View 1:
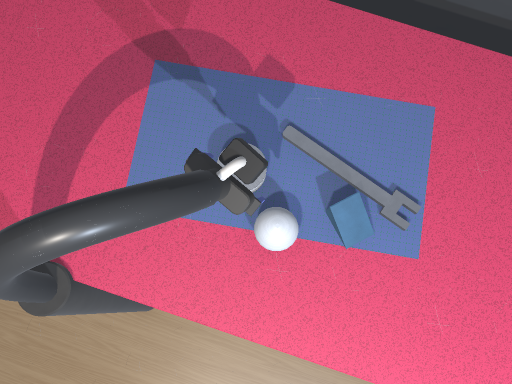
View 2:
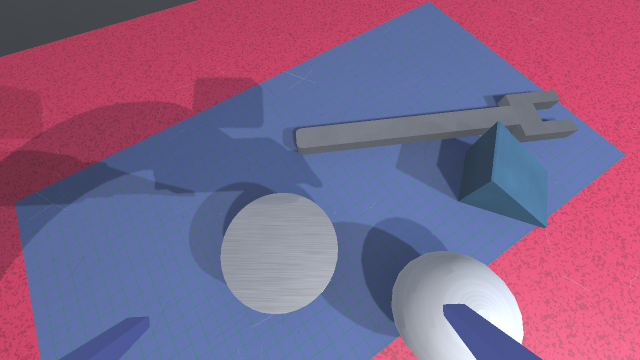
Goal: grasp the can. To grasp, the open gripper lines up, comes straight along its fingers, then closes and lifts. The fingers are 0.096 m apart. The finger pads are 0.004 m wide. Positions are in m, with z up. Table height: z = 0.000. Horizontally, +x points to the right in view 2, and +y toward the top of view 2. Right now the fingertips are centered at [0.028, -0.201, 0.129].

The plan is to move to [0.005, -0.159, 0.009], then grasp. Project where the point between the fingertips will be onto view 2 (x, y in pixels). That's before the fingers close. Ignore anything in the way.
[285, 241]

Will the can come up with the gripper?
Yes.

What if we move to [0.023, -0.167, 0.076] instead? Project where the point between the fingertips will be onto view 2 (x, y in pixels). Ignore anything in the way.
[298, 237]
